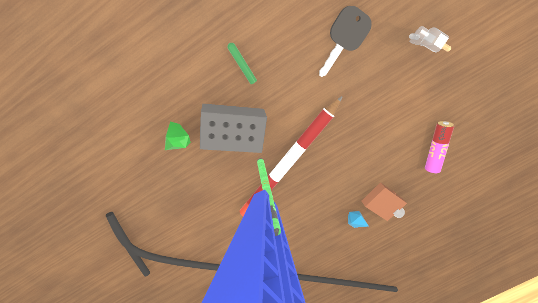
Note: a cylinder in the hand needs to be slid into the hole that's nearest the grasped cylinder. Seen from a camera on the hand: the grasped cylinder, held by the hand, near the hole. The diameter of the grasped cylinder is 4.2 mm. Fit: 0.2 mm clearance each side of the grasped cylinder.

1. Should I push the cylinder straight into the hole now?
Yes. It's lined up and straight, so guide it straight in.

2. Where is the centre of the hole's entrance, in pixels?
[252, 127]

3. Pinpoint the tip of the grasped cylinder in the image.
[260, 161]

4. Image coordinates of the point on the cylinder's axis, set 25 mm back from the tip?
[265, 184]

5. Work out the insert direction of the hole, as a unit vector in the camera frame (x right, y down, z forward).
[-0.14, -0.46, 0.87]

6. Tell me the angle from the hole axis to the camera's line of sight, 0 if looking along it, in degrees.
23

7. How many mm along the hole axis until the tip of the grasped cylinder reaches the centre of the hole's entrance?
53.9 mm

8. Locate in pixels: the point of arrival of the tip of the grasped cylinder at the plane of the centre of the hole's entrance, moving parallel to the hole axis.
[252, 127]
